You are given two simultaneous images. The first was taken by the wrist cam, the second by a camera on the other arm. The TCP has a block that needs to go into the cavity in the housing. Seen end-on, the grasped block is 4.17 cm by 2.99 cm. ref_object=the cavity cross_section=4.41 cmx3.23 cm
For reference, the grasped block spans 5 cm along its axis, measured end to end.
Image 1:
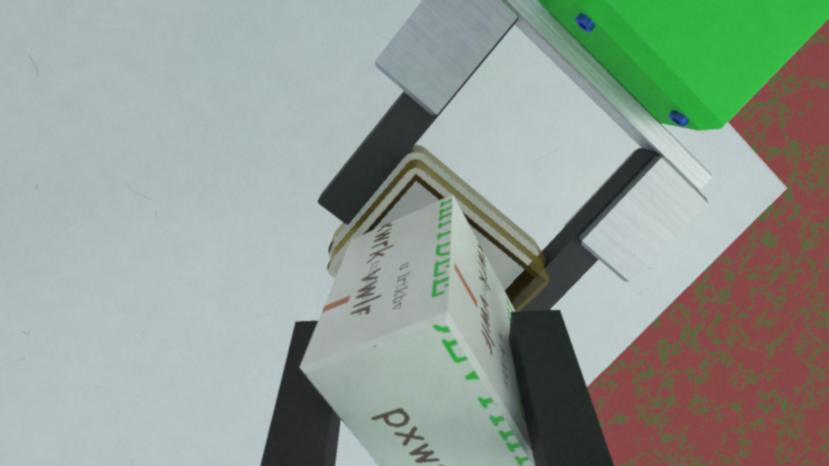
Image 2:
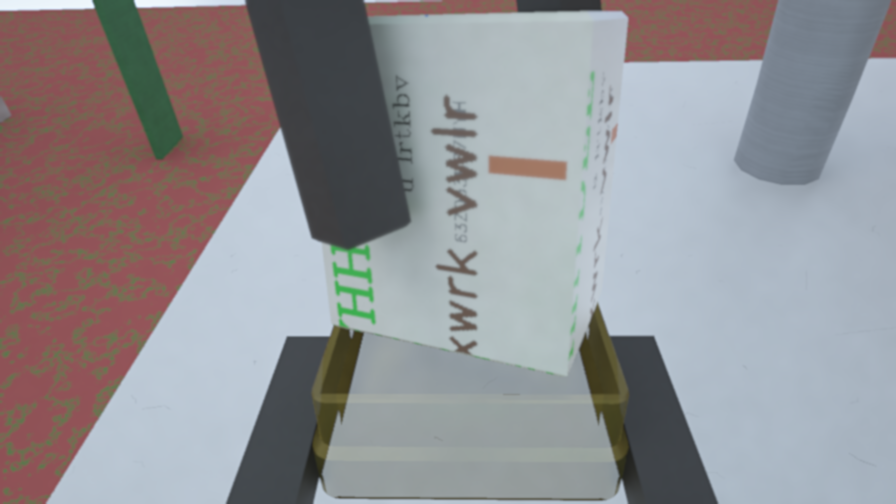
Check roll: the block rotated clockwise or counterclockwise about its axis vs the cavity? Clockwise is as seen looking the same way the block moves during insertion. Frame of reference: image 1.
clockwise
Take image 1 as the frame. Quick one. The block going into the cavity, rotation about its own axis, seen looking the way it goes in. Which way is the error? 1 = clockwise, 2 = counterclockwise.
1
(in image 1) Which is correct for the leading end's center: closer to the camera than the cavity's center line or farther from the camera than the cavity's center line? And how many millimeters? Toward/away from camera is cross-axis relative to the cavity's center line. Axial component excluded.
0.6 mm closer
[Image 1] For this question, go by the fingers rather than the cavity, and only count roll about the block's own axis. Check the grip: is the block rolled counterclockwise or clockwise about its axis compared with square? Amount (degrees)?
25° counterclockwise
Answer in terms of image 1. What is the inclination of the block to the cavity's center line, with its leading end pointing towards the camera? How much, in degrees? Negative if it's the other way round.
5
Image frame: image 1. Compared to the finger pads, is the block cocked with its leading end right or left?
right
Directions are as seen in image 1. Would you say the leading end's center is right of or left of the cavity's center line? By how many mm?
0.6 mm left
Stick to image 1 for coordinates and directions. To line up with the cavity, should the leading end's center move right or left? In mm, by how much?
0.6 mm right
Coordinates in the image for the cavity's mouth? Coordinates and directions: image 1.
[439, 275]
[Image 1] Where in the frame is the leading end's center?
[437, 278]
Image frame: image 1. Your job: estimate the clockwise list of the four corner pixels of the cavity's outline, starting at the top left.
[416, 183], [536, 281], [459, 355], [340, 269]
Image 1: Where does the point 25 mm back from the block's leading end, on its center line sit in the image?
[432, 336]
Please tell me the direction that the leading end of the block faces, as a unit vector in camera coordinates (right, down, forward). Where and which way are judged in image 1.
[0.08, -0.47, 0.88]
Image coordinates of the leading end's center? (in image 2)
[472, 311]
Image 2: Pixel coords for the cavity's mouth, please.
[468, 323]
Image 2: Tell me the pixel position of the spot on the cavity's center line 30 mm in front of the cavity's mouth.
[467, 174]
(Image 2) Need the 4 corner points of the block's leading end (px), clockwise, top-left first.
[339, 326], [411, 266], [595, 296], [561, 376]
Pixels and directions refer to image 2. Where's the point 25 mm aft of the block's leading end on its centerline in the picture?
[472, 179]
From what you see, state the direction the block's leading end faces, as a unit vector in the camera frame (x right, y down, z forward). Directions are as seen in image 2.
[0.02, 0.92, 0.39]
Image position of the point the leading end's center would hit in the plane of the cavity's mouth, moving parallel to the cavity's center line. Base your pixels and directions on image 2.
[472, 323]
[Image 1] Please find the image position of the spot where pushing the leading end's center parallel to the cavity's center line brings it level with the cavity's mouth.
[436, 273]
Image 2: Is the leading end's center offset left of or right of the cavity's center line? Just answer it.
right
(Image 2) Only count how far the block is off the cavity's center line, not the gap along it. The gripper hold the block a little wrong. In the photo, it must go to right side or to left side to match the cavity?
Left side
